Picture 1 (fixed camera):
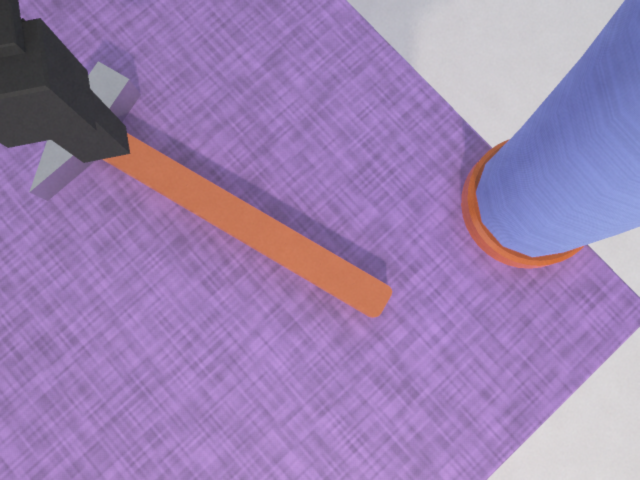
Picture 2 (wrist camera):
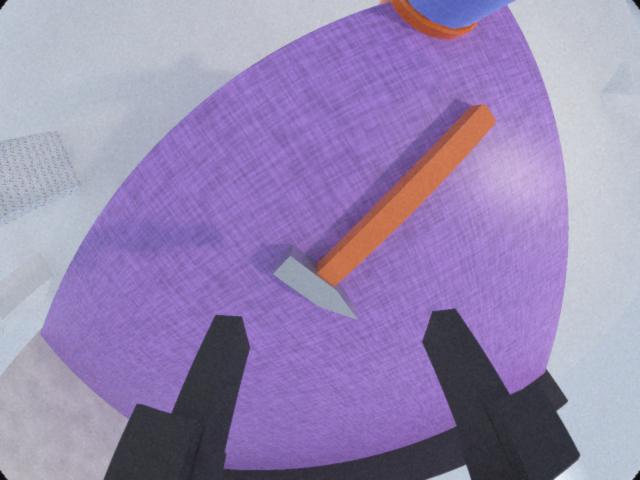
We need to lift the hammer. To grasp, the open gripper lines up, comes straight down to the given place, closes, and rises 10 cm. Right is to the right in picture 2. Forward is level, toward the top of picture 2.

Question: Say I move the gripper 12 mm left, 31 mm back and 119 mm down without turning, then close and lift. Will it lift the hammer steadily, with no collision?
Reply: Yes.

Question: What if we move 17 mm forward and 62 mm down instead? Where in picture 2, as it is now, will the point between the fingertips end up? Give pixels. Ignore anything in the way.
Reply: (332, 247)

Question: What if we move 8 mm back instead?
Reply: (338, 344)

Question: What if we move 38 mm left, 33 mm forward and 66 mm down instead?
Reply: (275, 222)

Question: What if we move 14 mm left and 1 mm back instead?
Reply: (310, 334)

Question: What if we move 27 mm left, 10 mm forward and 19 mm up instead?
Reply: (276, 347)

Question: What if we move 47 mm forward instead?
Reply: (344, 243)

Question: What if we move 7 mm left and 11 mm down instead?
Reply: (324, 318)

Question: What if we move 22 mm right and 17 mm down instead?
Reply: (375, 310)
